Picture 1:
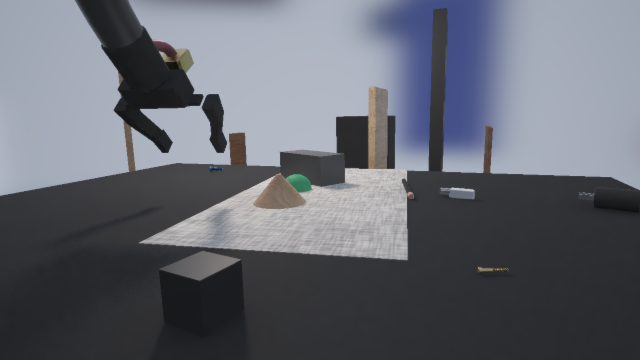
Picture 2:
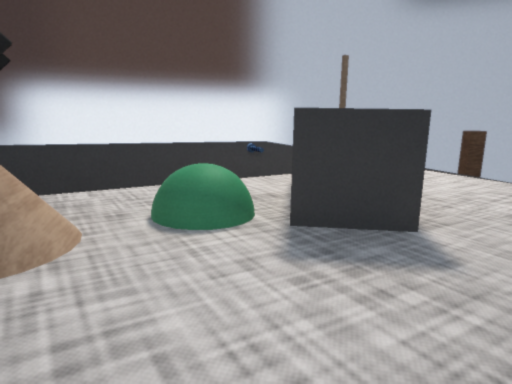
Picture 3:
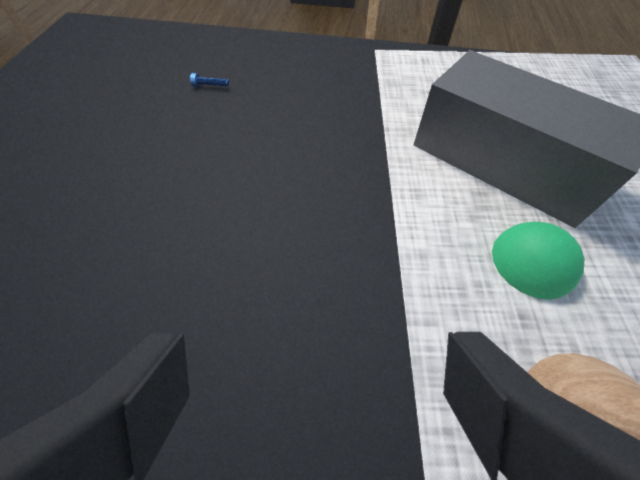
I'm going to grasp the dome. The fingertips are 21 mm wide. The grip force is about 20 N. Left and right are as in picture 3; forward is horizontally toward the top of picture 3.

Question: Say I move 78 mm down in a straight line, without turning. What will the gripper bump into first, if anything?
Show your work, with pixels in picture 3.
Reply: Path of the gripper's tip: (316, 364) to (316, 400)
Height above the table: 78 mm to 0 mm
After 72 mm, a finger hits the table at (229, 418).
Answer: The table
